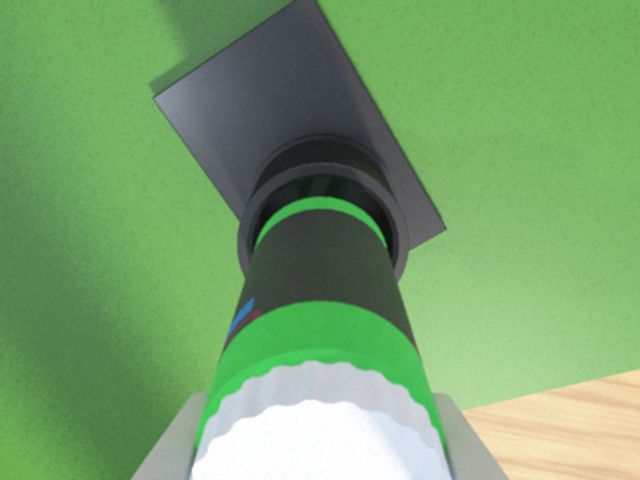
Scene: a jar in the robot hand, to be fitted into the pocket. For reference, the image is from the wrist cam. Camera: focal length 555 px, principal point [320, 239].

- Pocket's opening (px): [322, 248]
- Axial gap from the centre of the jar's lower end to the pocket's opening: 5.3 mm
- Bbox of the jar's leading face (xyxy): [260, 201, 380, 312]
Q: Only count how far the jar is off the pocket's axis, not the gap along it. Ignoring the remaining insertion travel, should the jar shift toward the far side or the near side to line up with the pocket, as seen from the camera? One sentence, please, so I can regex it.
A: It should shift toward the near side.
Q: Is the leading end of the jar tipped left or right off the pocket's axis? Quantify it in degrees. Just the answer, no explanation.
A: 0 degrees
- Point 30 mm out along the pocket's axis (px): [323, 279]
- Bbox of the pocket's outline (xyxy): [251, 179, 393, 311]
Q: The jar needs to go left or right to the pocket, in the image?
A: Right
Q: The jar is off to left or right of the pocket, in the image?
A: Left
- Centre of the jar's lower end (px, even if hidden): [320, 259]
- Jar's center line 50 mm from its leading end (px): [320, 320]
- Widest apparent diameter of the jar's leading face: 120 px
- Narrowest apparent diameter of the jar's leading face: 111 px
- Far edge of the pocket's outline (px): [323, 312]
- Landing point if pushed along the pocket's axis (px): [320, 254]
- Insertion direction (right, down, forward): [0.00, -0.34, 0.94]
